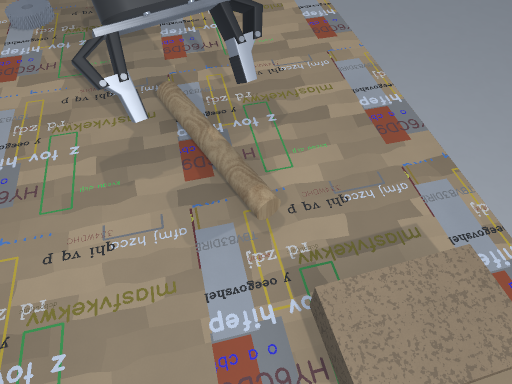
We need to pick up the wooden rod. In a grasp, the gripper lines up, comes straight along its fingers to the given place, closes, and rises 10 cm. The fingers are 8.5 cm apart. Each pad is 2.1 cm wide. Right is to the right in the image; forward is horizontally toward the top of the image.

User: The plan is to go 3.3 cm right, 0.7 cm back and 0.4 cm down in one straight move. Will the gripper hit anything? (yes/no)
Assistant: no
